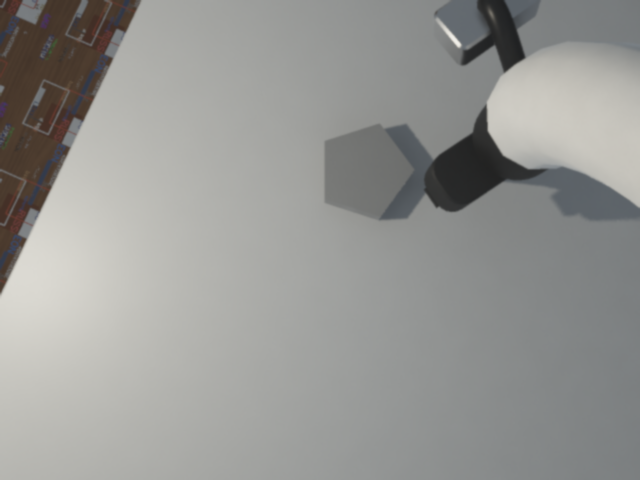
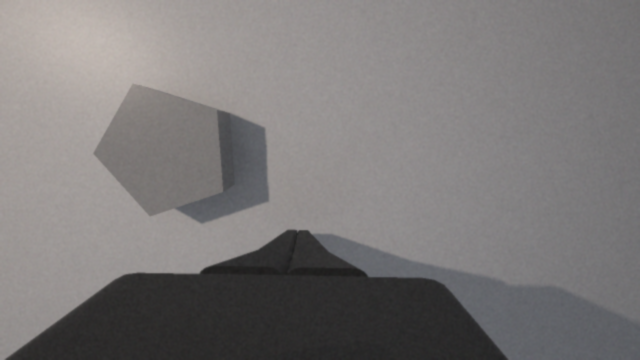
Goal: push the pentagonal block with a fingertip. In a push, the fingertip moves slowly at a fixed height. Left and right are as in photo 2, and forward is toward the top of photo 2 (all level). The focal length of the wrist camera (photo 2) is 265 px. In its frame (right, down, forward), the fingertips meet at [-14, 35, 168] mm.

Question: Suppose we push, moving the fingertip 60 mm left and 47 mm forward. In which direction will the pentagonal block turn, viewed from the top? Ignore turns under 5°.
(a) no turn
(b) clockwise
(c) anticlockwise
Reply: a

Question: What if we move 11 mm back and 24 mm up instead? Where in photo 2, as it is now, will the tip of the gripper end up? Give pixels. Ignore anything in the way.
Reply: [295, 270]

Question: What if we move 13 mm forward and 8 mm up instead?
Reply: [296, 219]
